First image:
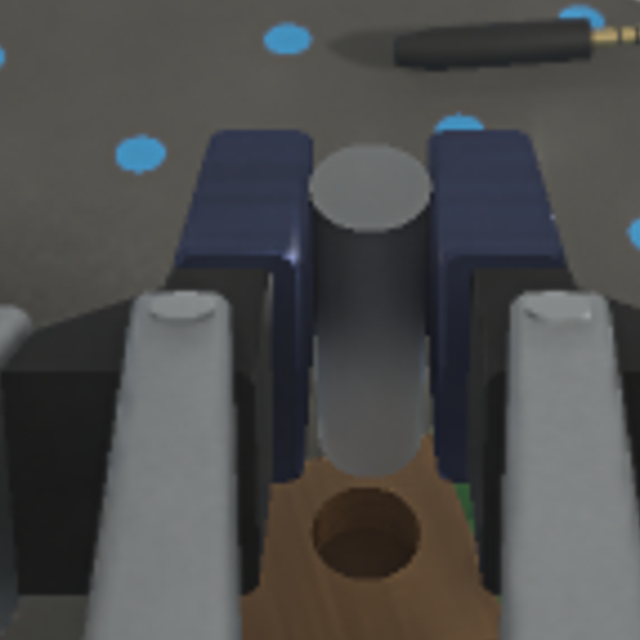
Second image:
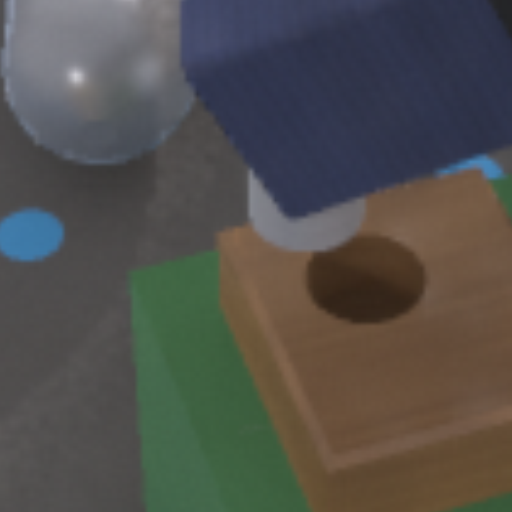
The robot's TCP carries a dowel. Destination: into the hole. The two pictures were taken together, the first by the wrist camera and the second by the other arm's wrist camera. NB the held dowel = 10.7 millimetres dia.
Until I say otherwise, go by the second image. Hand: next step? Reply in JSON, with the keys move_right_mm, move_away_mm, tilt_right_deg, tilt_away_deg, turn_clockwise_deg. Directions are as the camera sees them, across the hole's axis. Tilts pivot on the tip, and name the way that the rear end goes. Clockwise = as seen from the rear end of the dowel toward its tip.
{"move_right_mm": 5.6, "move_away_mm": 0.2, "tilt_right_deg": 0, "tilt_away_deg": 1, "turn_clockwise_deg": 0}
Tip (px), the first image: (370, 434)
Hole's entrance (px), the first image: (366, 532)
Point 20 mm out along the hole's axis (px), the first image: (370, 417)
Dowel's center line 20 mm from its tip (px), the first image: (370, 309)
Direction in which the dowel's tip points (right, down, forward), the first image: [0.00, 0.71, 0.71]
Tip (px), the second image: (306, 208)
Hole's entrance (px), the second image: (365, 277)
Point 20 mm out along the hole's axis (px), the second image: (369, 128)
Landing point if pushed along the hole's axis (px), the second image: (306, 278)
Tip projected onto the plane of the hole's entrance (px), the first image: (368, 487)
